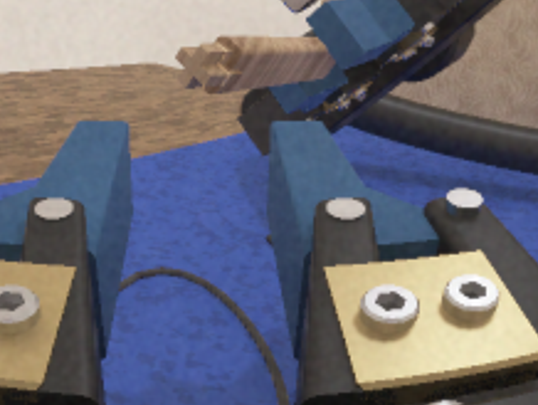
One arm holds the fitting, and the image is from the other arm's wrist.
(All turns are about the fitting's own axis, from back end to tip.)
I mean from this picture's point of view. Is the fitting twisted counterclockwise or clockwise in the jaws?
Counterclockwise

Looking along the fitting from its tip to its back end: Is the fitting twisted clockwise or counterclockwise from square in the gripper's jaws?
Counterclockwise
